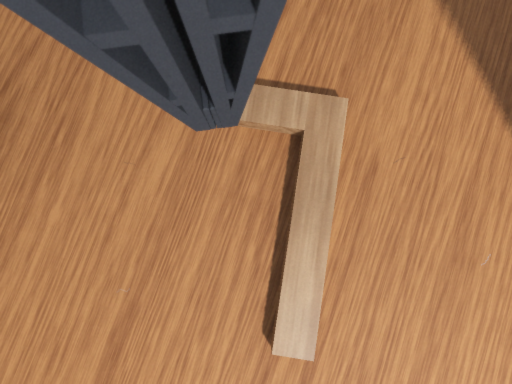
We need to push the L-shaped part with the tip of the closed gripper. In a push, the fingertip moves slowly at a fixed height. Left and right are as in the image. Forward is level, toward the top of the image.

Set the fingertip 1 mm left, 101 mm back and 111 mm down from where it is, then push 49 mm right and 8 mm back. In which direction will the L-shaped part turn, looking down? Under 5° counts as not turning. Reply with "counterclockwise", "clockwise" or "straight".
counterclockwise
